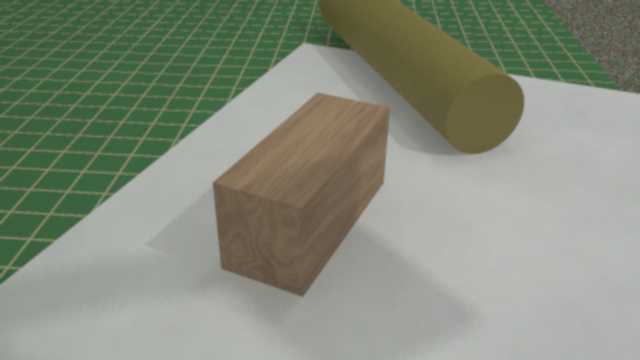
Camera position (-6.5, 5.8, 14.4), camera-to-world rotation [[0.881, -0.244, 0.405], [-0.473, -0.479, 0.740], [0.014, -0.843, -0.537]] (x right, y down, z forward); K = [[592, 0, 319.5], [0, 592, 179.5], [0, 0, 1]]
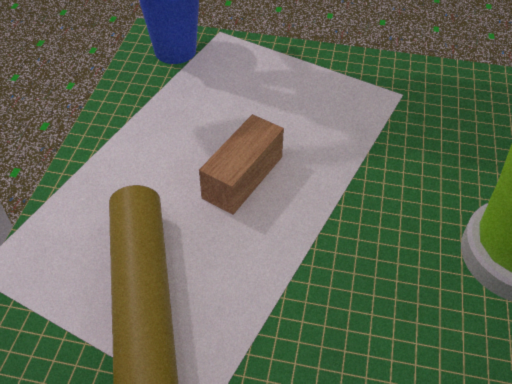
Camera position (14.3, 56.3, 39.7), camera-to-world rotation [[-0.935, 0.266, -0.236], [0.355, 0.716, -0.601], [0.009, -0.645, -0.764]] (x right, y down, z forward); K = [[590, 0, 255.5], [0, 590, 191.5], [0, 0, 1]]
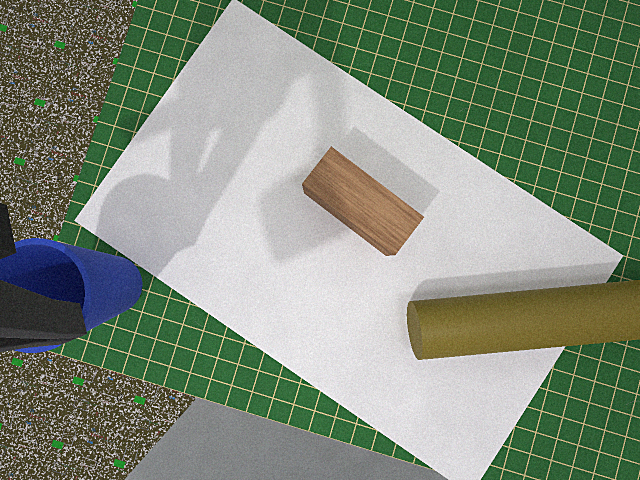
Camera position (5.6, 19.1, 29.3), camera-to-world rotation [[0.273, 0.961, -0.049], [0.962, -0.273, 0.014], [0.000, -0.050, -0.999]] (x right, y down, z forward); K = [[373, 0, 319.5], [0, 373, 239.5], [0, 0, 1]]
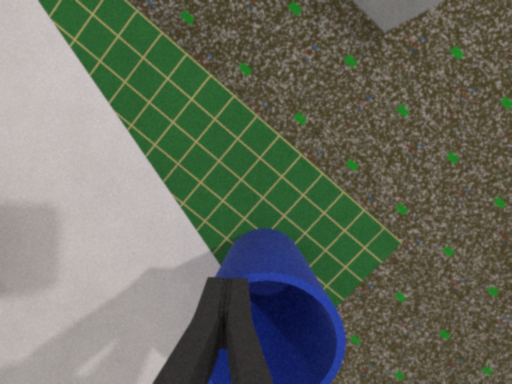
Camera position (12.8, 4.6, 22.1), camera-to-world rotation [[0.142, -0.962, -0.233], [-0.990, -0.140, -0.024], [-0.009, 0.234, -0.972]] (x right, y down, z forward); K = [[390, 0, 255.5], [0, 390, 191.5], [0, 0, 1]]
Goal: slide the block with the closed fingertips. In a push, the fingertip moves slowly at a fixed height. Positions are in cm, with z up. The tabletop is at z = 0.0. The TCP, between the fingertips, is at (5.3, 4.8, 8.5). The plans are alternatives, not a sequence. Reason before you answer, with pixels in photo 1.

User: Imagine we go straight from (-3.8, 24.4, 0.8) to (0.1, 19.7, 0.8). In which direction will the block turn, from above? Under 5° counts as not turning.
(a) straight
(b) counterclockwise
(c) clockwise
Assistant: Center of mass: (311, 182)
Path: (142, 230) to (292, 272)
Looking along the push, its line passes 4.0 cm right of the center of mass.
Pushing on the right turns it counterclockwise.
Answer: b

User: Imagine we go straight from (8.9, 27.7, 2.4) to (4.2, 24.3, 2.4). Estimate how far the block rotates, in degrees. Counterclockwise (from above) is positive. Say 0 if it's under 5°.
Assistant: Center of mass: (311, 182)
Path: (381, 96) to (333, 147)
The line of the push goes through the center of mass.
That leaves almost no lever to turn it.
Answer: 0

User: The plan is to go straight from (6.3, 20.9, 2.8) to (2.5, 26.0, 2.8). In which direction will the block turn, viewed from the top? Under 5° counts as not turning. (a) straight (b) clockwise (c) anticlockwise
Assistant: Center of mass: (311, 182)
Path: (424, 165) to (278, 130)
Looking along the push, its line passes 1.8 cm right of the center of mass.
Pushing on the right turns it counterclockwise.
Answer: c
